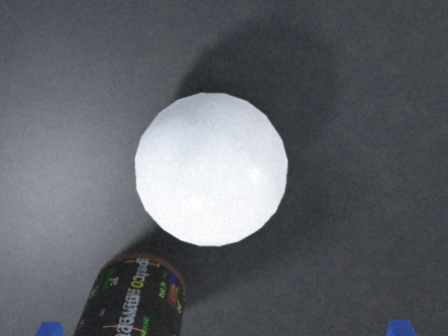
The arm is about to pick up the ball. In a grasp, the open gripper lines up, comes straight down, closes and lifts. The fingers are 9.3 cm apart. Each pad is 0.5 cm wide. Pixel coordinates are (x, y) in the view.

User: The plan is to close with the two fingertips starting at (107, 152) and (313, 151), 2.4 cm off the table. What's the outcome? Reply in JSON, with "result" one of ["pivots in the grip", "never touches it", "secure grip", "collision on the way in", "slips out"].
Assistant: {"result": "secure grip"}
